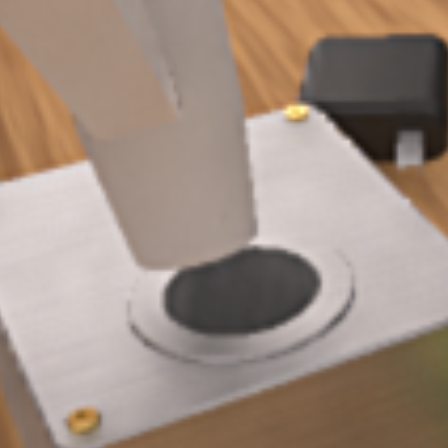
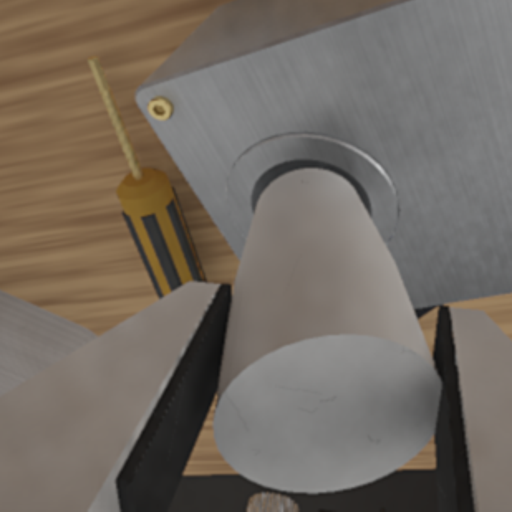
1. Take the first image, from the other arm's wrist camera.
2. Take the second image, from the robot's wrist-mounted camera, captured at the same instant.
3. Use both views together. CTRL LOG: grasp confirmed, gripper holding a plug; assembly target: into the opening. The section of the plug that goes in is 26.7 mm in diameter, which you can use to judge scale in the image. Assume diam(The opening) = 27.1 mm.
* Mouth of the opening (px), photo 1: (242, 289)
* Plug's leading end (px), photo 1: (197, 245)
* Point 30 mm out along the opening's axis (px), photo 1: (218, 135)
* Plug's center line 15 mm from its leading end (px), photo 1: (173, 161)
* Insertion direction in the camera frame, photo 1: [0.02, 0.83, 0.55]
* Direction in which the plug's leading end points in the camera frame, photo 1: [0.17, 0.92, 0.35]
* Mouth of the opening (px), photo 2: (310, 209)
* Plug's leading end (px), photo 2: (308, 214)
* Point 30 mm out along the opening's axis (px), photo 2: (281, 323)
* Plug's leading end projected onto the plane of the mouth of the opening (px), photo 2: (316, 186)
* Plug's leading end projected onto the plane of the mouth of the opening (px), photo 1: (204, 288)
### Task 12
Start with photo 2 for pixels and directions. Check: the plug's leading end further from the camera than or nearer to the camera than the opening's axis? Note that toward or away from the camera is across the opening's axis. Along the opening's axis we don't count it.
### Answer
Nearer
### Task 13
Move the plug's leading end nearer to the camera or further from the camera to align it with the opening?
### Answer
Further
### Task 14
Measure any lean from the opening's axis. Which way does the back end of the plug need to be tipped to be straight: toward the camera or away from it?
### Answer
The back end needs to be tipped away from the camera.
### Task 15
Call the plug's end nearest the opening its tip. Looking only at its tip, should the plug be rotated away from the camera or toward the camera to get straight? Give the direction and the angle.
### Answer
Toward the camera, 10°
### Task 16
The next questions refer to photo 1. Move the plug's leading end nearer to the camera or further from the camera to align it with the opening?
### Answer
Nearer
